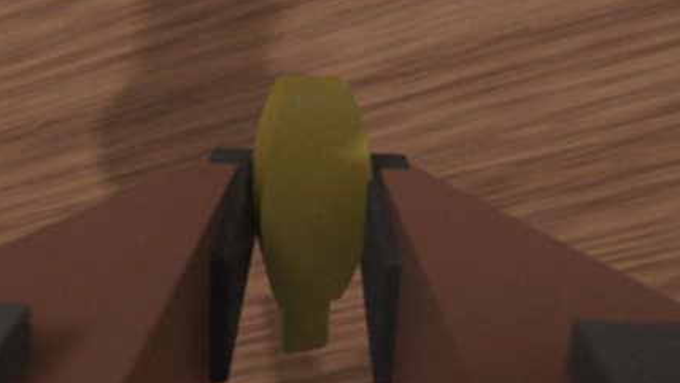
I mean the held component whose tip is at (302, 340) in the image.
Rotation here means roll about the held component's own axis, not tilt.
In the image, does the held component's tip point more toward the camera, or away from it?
away

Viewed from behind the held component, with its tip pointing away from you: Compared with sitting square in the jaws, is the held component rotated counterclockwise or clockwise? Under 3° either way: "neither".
counterclockwise

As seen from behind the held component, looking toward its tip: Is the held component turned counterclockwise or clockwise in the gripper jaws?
counterclockwise
